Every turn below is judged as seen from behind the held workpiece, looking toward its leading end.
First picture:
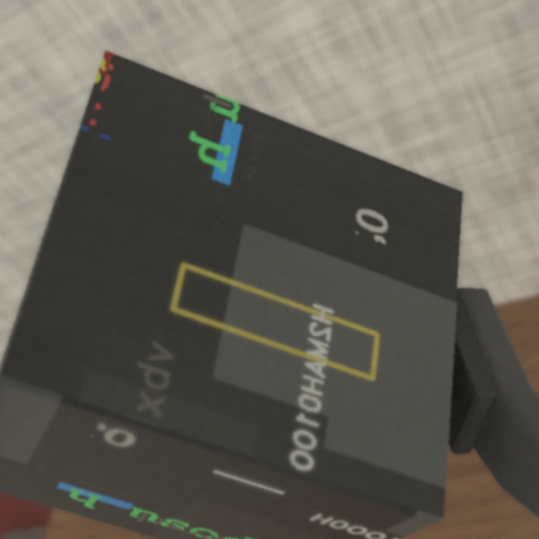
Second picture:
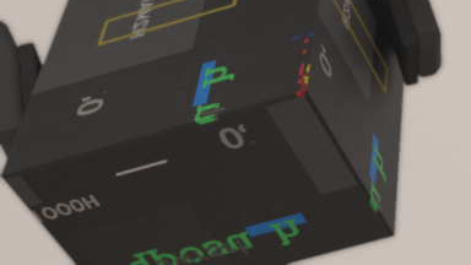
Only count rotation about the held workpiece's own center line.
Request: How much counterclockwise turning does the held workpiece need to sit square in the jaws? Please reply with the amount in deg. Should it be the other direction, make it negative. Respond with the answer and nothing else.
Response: 17
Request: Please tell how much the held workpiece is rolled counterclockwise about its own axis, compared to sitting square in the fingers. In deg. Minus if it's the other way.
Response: -17
